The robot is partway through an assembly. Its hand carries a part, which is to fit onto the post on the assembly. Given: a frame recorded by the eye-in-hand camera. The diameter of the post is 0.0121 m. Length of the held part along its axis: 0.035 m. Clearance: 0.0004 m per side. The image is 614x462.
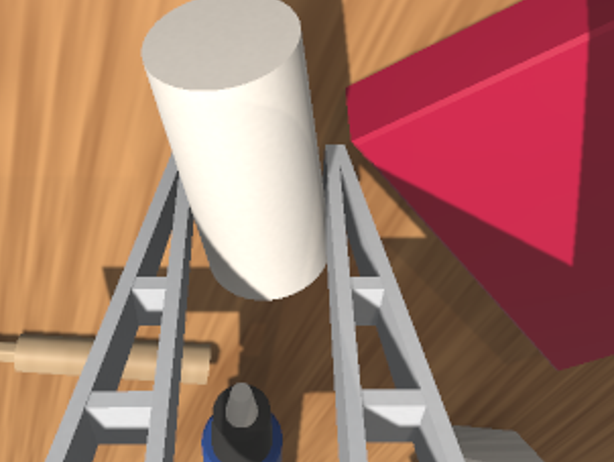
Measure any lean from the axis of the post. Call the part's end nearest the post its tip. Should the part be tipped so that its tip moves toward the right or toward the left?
Its tip should move toward the left.

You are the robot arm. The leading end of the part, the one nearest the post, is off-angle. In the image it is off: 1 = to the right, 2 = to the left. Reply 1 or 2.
1

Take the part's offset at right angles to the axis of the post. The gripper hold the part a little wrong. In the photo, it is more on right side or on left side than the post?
Right side

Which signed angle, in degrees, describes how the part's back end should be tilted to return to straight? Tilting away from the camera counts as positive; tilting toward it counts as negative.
-2°

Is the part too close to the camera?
Yes.

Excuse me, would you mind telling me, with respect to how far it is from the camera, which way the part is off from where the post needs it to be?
Too near the camera
